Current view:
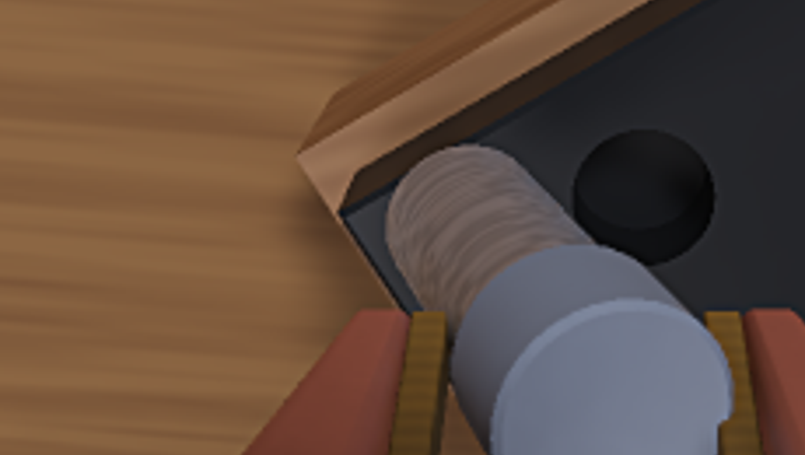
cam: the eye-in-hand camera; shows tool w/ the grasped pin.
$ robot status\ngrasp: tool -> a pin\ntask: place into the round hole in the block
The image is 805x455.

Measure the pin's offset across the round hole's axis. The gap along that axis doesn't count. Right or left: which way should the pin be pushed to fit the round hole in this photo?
It should be pushed to the right.
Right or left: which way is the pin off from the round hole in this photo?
It's off to the left.
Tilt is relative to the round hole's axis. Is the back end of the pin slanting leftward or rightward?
It slants rightward.
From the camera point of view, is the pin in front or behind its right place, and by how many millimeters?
In front, 2.6 mm
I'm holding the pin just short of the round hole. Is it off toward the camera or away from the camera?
It's off toward the camera.
